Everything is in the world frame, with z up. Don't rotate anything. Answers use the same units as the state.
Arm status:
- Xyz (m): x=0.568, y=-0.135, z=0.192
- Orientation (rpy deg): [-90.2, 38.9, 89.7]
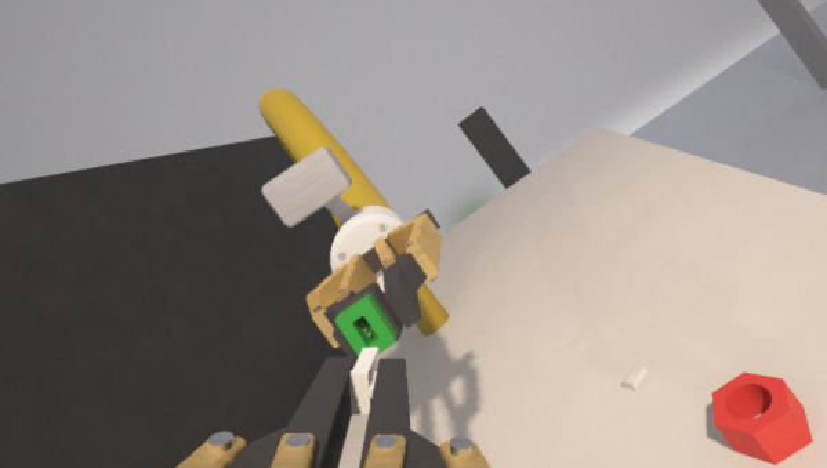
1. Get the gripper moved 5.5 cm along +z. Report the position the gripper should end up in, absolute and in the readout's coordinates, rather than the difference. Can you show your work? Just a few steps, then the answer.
Now at x=0.568, y=-0.135, z=0.192
Move by x=0.000, y=0.000, z=0.055
x: 0.568 + 0.000 = 0.568
y: -0.135 + 0.000 = -0.135
z: 0.192 + 0.055 = 0.247
Answer: x=0.568, y=-0.135, z=0.247
